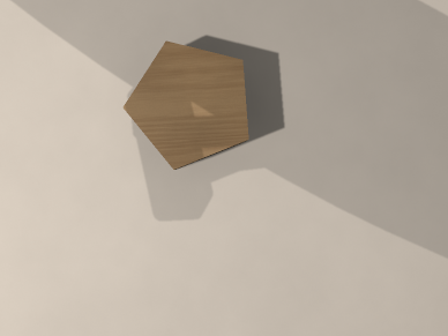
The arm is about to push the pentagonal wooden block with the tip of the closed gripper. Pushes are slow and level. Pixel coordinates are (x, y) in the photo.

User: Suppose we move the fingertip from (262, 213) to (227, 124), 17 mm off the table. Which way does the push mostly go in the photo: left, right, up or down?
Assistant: up

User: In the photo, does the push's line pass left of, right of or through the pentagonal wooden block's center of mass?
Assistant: Right of it

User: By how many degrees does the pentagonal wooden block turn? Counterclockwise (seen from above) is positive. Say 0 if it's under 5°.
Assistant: 16
